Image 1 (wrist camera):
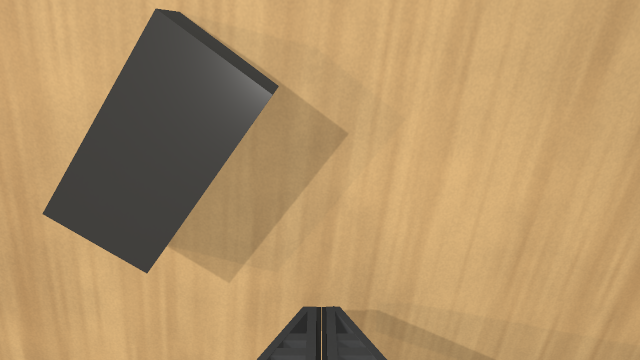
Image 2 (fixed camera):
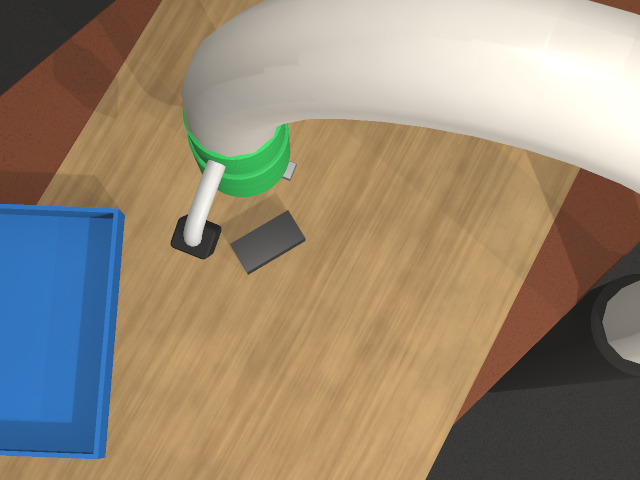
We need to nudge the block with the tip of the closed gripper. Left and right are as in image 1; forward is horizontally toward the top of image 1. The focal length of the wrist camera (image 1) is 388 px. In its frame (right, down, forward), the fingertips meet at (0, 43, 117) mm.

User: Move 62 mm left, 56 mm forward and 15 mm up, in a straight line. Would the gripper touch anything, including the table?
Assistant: No
